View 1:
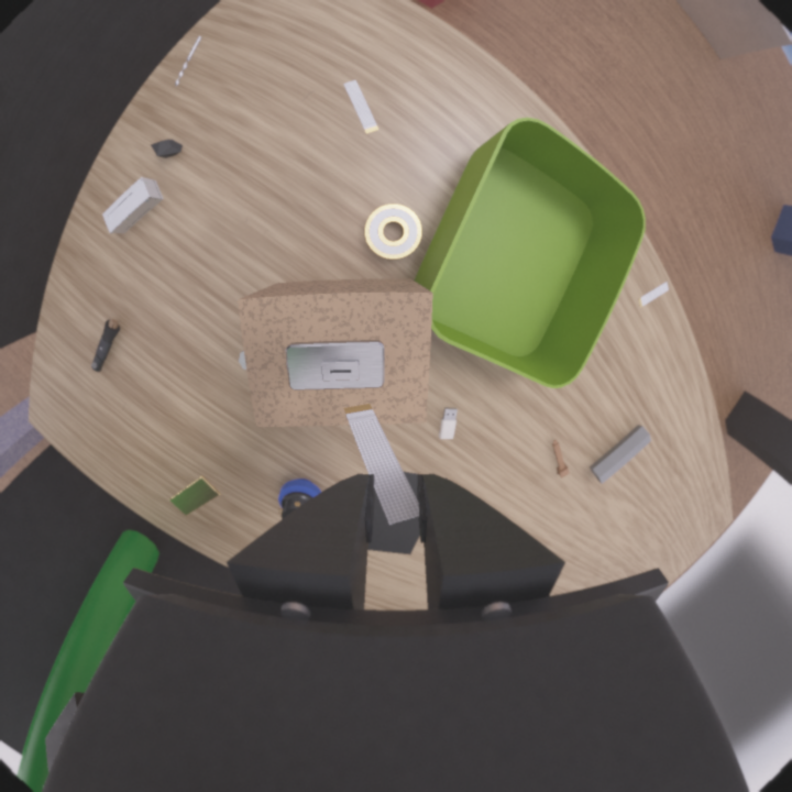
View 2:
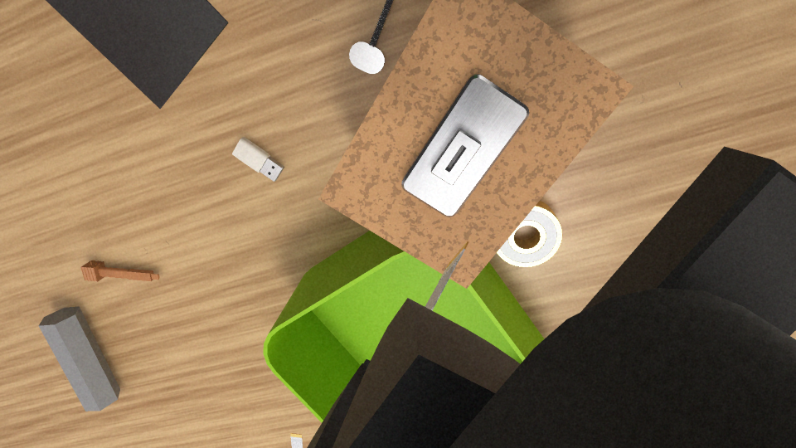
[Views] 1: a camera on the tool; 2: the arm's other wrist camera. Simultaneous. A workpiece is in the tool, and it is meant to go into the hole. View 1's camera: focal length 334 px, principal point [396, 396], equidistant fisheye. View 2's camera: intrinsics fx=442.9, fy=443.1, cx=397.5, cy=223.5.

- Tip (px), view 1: [356, 406]
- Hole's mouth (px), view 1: [340, 371]
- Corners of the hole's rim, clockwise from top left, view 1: [329, 370], [350, 369], [350, 372], [330, 373]
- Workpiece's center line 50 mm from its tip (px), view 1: [401, 507]
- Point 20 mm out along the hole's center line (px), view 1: [337, 385]
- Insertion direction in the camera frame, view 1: [-0.09, -0.42, 0.90]
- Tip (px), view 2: [458, 252]
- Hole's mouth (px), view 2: [455, 158]
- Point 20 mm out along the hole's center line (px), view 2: [456, 172]
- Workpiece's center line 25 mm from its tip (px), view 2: [430, 304]
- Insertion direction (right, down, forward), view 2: [0.11, -0.39, 0.91]
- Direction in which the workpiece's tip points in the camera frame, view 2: [0.39, -0.47, 0.79]
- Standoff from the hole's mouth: 60 mm
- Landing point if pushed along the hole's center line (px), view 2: [456, 188]
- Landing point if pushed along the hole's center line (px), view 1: [358, 358]
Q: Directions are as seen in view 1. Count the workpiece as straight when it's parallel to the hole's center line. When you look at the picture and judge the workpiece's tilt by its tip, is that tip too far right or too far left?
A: The tip is too far left.
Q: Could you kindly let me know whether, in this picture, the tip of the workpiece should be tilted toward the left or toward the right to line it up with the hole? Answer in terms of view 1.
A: The tip should be tilted toward the right.
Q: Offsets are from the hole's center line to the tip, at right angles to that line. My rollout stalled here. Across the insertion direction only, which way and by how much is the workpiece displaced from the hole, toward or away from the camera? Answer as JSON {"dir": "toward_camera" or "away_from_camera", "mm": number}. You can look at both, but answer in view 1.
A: {"dir": "toward_camera", "mm": 9}
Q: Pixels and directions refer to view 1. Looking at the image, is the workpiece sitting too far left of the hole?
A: No
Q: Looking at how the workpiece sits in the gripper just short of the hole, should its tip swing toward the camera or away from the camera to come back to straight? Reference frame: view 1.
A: Its tip should swing 9° away from the camera.
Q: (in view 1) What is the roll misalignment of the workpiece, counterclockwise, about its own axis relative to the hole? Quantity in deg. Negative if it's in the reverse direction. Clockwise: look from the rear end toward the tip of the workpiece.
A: 1
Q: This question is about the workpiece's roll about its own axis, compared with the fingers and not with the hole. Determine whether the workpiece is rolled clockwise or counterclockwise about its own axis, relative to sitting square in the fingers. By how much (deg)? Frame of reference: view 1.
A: Clockwise, 3 deg
